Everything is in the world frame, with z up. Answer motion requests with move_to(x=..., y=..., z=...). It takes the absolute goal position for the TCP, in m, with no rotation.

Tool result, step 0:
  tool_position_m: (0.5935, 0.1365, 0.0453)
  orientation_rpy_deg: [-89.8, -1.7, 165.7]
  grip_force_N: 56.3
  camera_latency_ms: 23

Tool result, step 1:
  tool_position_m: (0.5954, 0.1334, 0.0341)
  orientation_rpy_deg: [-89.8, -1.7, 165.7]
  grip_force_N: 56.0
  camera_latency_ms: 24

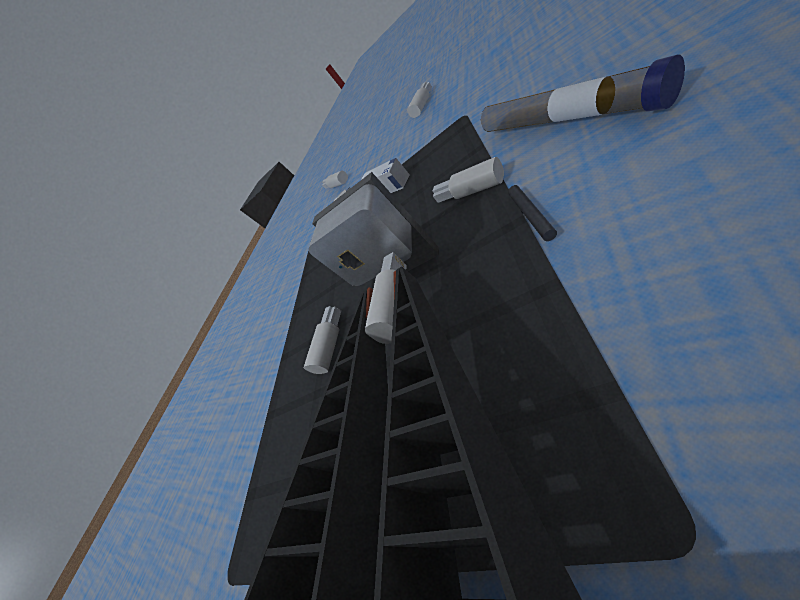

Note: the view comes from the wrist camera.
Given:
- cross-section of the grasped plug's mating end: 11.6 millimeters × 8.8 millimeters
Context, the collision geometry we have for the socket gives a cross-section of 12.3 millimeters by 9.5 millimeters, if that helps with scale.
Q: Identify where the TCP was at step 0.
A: (0.5935, 0.1365, 0.0453)
